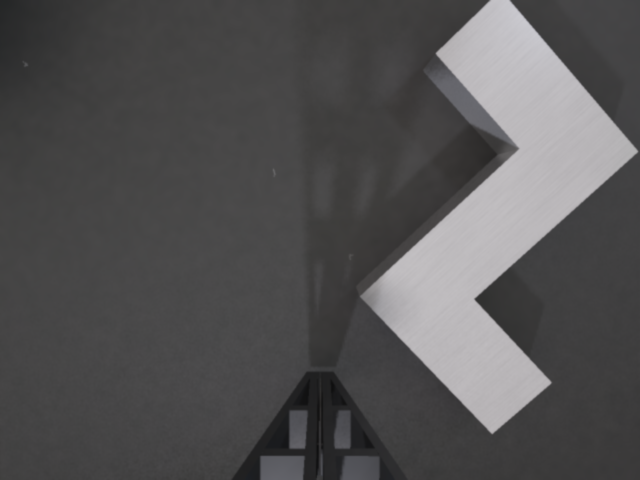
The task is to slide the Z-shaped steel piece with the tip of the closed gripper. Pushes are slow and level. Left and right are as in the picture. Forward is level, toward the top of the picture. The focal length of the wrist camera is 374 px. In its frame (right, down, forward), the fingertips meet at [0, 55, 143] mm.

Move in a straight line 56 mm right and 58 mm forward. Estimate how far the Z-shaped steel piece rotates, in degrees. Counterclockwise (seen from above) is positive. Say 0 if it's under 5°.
0
